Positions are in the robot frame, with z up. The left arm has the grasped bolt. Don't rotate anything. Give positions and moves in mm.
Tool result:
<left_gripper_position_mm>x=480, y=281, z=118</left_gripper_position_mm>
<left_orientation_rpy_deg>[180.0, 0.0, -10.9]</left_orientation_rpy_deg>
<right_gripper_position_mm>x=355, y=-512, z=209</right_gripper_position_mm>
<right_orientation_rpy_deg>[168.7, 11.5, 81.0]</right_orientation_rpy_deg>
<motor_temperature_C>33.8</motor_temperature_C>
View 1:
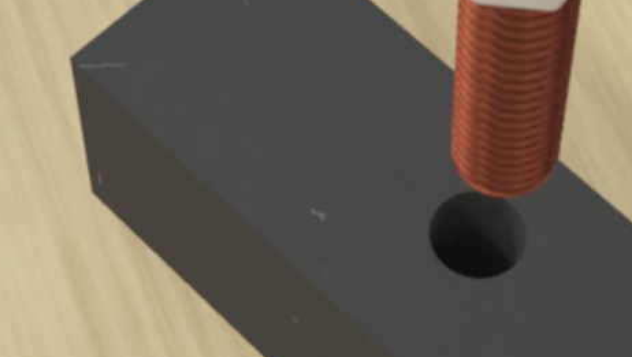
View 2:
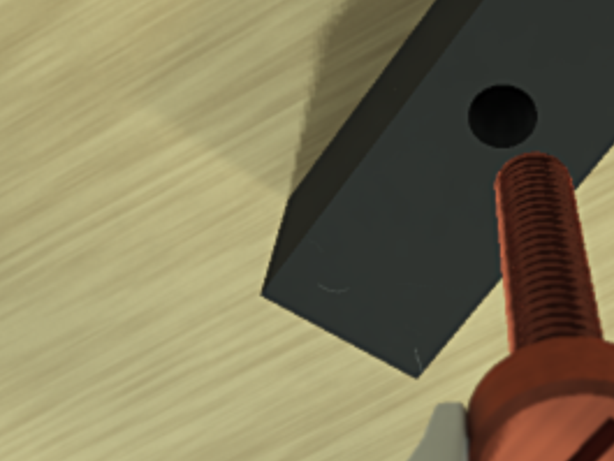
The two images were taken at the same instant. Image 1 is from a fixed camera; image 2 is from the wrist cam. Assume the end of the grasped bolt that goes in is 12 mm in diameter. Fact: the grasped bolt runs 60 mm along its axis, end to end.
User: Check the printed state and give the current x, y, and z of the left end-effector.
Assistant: x=480, y=281, z=118
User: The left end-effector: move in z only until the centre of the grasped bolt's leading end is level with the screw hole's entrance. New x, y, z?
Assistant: x=480, y=281, z=90
